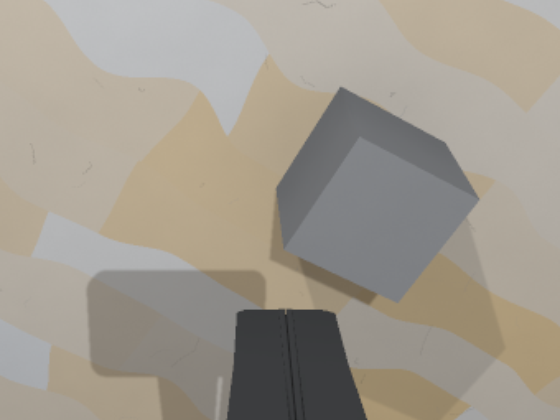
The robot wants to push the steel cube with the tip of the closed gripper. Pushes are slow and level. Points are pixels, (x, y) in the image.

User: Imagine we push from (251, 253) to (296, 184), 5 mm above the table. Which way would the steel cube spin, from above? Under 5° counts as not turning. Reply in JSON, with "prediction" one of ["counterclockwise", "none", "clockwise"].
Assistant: {"prediction": "clockwise"}
